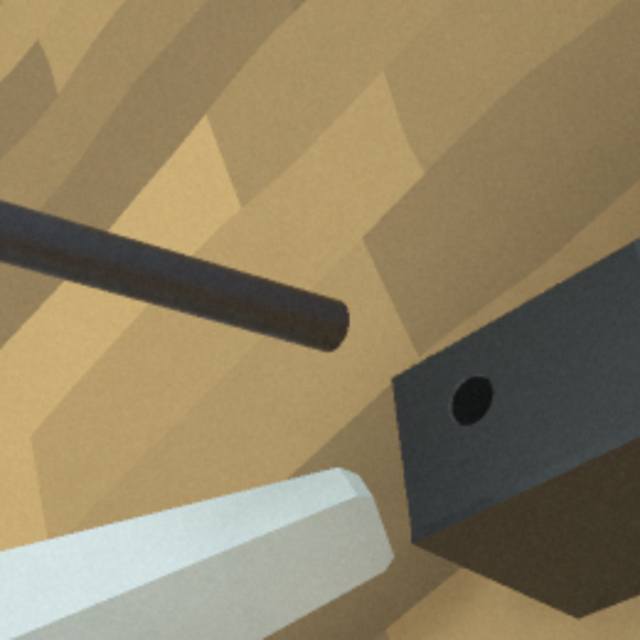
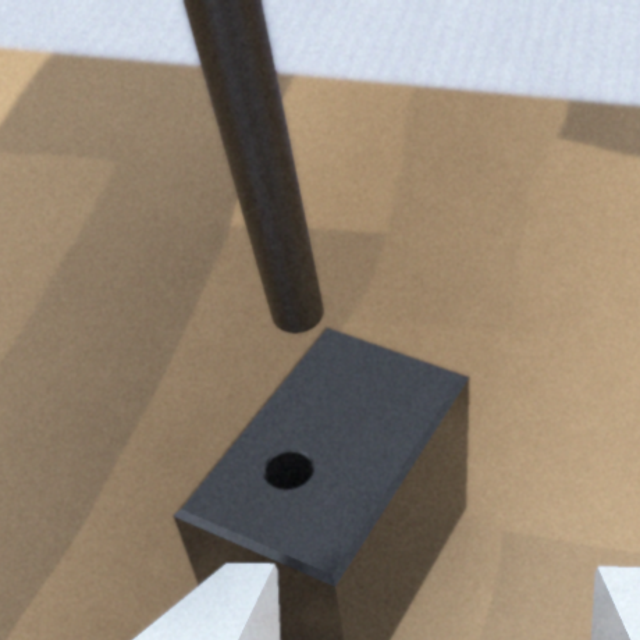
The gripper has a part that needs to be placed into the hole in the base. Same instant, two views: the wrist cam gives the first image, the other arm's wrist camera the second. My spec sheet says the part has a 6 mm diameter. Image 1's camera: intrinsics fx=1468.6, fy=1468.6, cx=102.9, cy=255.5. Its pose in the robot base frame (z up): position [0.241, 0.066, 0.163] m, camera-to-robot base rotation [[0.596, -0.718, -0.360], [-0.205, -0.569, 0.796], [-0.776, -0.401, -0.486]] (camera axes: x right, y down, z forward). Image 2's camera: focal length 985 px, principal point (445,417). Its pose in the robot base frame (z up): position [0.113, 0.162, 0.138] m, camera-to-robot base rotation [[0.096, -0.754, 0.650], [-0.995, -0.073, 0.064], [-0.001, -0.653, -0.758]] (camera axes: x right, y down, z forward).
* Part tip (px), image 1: (334,326)
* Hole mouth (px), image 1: (470,399)
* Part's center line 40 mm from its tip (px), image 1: (9,233)
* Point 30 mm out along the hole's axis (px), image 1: (295,305)
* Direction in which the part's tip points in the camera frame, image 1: [0.87, 0.25, 0.41]
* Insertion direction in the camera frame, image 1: [0.78, 0.40, 0.49]
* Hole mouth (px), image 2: (288,469)
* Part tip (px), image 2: (297,313)
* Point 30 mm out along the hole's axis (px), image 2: (255,302)
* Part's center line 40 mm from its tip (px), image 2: (225,11)
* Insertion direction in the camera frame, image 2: [0.00, 0.65, 0.76]
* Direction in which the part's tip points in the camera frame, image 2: [0.01, 0.50, 0.87]
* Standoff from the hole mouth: 27 mm
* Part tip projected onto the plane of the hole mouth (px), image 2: (321,462)
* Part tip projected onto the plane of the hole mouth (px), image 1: (493,412)

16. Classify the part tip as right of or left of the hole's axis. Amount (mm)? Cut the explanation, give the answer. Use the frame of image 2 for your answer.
Right, 4 mm

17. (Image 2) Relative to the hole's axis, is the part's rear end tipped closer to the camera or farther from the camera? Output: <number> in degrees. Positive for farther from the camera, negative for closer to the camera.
-11

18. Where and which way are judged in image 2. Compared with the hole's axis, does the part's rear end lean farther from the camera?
No

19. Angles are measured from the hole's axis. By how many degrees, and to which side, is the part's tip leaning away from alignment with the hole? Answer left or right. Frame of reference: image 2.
3 degrees, right

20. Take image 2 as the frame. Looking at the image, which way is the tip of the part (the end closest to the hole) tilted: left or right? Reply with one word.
right

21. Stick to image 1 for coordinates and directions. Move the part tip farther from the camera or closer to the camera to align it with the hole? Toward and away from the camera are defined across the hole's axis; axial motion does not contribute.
Farther

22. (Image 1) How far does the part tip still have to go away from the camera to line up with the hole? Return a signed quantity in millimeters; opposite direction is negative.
4
